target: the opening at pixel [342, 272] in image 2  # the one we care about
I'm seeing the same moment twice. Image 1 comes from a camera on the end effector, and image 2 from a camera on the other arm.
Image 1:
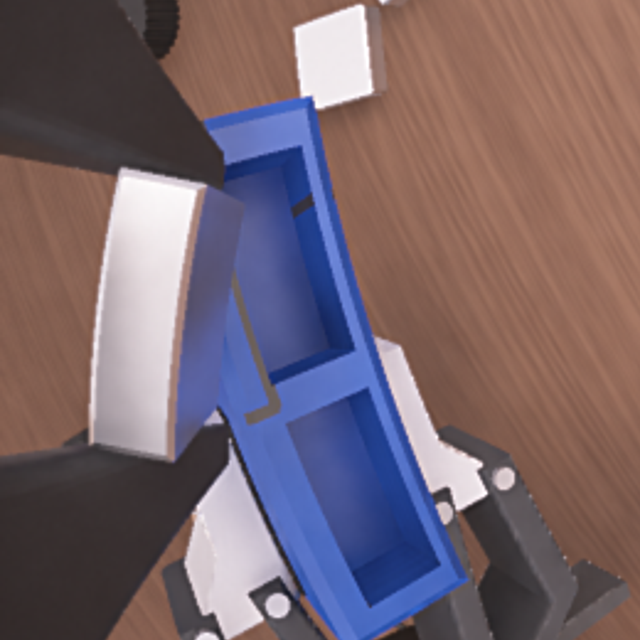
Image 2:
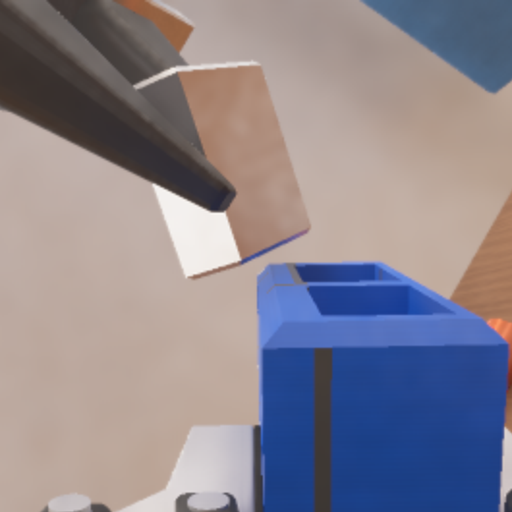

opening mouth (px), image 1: (282, 263)
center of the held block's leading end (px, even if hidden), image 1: (196, 299)
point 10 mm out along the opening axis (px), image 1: (296, 256)
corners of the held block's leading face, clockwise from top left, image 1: (185, 198), (240, 209), (213, 399), (159, 390)
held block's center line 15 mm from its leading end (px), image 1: (168, 308)
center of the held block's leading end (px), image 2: (253, 255)
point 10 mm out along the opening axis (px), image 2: (343, 205)
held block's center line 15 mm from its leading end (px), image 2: (221, 158)
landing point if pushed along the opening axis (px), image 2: (254, 274)
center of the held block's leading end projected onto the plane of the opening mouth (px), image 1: (194, 300)

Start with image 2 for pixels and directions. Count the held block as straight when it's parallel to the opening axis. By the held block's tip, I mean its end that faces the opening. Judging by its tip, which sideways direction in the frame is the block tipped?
Right

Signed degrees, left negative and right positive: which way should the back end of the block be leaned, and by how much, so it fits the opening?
+18°

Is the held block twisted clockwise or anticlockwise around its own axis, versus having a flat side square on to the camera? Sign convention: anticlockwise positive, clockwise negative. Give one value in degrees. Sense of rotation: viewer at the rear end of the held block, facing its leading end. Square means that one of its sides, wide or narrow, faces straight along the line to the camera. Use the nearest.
-28

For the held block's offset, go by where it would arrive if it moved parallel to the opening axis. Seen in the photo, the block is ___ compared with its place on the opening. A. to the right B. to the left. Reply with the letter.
B

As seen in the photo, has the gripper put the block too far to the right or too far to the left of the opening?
It has put it too far to the left.

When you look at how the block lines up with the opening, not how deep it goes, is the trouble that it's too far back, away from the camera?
No

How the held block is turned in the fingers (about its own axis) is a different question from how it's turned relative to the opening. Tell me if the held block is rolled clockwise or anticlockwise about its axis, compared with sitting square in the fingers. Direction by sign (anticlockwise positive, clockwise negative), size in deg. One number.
-11

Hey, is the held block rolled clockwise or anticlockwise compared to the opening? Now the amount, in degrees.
27° clockwise
